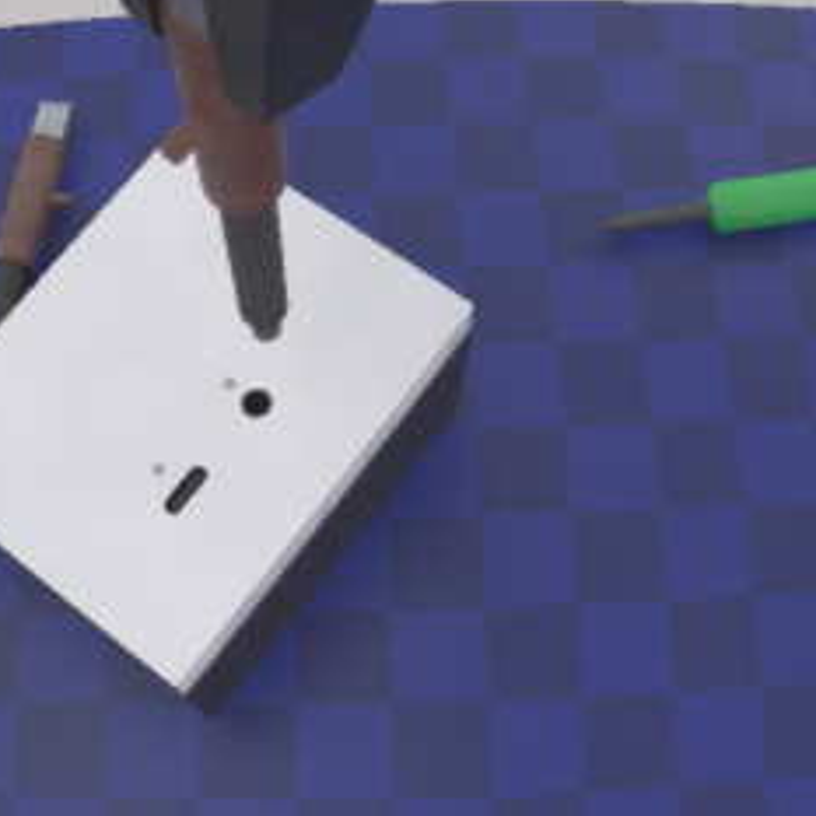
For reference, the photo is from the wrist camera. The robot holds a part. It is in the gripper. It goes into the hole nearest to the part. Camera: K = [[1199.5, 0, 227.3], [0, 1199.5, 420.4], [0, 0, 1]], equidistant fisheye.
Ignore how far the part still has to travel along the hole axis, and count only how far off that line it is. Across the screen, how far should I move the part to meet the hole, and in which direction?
3.6 mm to the left
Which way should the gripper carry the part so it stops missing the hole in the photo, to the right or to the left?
It should carry it to the left.
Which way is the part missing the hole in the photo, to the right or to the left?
It's missing it to the right.
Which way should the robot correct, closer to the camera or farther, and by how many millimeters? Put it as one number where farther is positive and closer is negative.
-2.8 mm
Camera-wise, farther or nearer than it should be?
Farther
